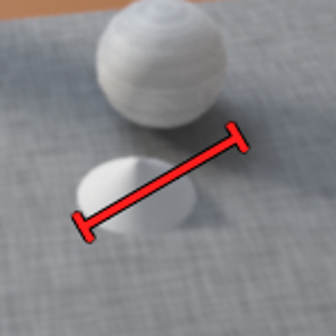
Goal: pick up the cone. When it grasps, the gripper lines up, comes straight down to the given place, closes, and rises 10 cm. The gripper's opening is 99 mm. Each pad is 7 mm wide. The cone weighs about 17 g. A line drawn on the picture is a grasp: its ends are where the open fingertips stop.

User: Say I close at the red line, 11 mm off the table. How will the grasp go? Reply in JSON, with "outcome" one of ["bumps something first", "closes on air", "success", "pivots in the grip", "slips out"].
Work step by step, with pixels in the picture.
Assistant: Open fingertips: [83, 227] and [237, 137]
Way in: clear.
The fingers overlap it by 6 mm from their tips.
They meet a corner or a slope.
That's too steep for friction to hold.
Answer: {"outcome": "slips out"}
